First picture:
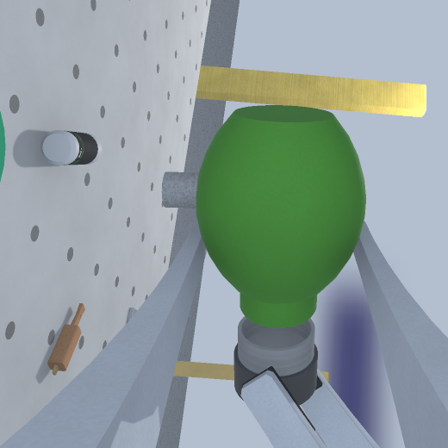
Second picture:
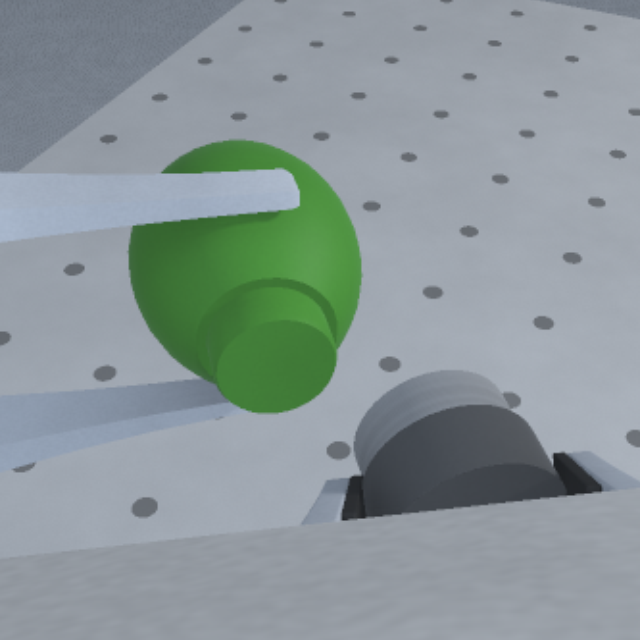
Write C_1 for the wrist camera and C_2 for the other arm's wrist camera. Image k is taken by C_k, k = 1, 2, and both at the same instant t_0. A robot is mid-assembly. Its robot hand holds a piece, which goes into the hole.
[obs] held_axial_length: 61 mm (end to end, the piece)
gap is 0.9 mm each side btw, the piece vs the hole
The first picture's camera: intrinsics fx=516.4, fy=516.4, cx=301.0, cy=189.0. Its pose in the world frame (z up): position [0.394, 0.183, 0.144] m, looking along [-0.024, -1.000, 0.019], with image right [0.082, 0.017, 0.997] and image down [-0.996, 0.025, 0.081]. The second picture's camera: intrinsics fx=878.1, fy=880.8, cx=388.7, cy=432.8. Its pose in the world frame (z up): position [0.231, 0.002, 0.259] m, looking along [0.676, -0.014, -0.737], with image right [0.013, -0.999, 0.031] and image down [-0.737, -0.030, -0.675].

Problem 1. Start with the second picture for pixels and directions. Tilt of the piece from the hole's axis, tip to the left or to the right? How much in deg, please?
0°
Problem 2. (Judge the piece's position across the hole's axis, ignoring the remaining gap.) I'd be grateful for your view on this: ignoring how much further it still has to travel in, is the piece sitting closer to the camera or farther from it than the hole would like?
closer
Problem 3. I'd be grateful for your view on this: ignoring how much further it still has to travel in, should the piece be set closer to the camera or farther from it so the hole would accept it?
farther
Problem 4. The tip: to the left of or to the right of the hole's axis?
Left
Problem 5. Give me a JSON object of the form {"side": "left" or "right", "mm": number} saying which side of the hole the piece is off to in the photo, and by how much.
{"side": "left", "mm": 22.4}
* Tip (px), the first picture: (278, 307)
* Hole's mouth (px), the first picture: (276, 327)
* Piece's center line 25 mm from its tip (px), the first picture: (280, 234)
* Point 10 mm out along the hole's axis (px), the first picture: (277, 303)
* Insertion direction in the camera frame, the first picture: [-0.03, 0.95, 0.31]
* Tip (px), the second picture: (277, 369)
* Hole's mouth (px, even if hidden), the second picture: (431, 432)
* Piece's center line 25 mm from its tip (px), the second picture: (254, 292)
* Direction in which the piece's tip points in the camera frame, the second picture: [0.27, 0.69, -0.68]
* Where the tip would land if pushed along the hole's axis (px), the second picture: (302, 451)
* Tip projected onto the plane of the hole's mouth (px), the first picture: (277, 367)
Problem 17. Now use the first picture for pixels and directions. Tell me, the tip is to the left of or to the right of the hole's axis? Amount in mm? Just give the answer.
0.5 mm right
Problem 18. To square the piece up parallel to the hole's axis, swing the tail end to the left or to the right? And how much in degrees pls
1° left
